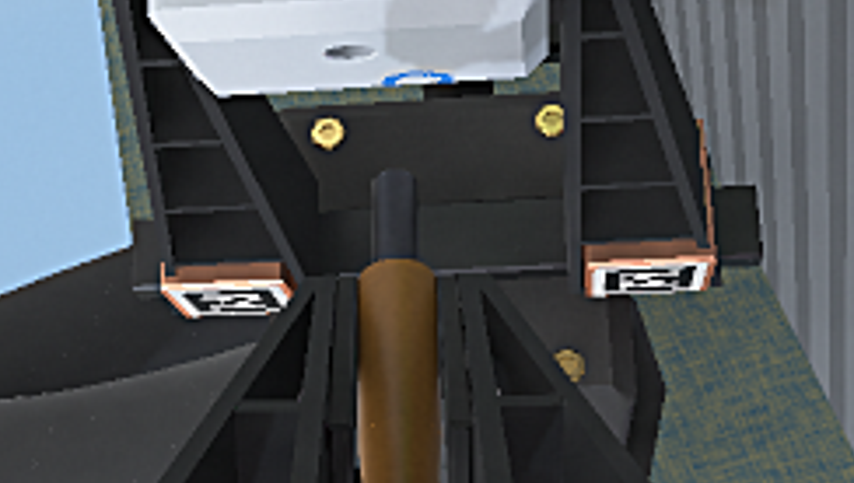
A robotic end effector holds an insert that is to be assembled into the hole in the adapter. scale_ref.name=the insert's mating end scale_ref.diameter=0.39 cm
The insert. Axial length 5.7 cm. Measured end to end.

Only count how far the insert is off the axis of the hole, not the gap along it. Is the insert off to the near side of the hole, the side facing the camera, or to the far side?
far
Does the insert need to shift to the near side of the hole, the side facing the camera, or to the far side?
near
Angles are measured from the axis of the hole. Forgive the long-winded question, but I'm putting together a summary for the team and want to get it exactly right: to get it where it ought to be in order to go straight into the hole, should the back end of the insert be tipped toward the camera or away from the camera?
Away
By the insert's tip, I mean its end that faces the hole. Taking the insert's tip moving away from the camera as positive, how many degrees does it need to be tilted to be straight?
-29°
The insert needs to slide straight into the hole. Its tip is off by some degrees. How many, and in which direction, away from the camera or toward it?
29 degrees, away from the camera.
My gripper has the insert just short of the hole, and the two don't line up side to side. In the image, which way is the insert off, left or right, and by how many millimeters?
Right, 3.4 mm
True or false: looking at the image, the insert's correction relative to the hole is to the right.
False
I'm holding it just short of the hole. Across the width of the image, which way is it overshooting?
To the right.
